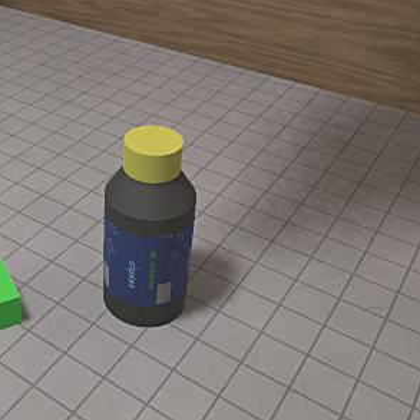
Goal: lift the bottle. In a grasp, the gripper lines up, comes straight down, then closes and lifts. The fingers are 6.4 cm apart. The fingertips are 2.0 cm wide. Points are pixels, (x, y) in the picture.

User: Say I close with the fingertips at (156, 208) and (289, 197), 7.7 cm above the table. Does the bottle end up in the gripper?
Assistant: No.
